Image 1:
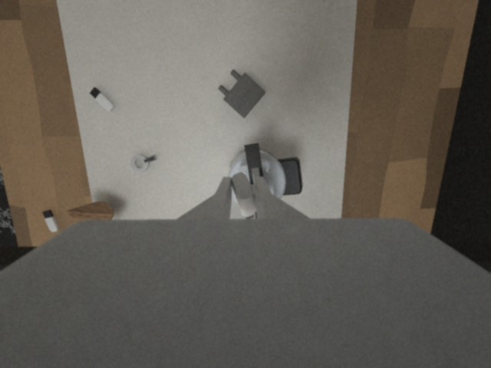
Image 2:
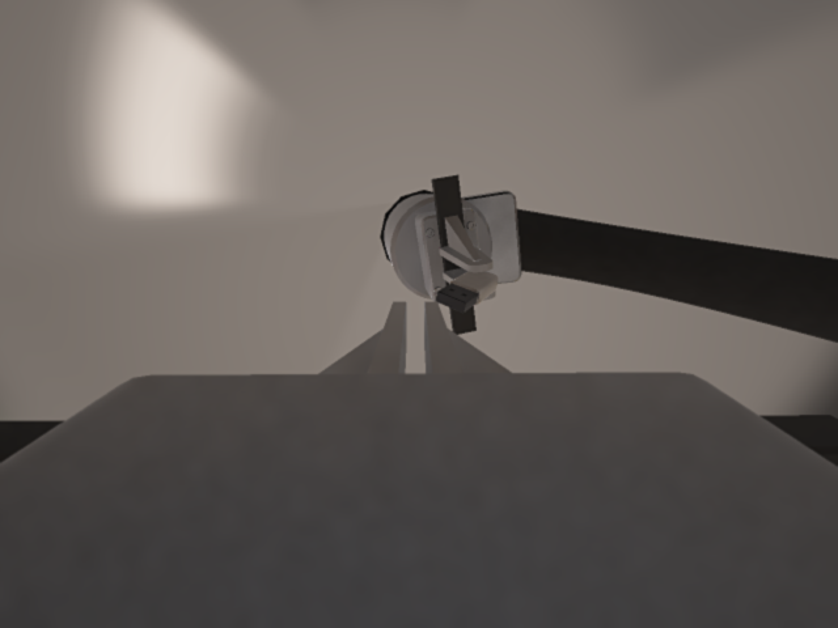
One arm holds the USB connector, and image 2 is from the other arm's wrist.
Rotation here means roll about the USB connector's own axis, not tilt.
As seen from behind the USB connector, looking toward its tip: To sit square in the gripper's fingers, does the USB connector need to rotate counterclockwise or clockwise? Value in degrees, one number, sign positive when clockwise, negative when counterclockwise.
20.5

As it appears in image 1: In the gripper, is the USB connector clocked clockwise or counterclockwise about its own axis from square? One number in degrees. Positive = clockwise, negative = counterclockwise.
-20.5

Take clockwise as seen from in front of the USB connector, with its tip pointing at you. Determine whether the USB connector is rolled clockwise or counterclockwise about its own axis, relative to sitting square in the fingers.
Clockwise

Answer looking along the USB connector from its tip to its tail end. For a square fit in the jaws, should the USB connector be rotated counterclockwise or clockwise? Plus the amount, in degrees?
Counterclockwise, 20.5 deg
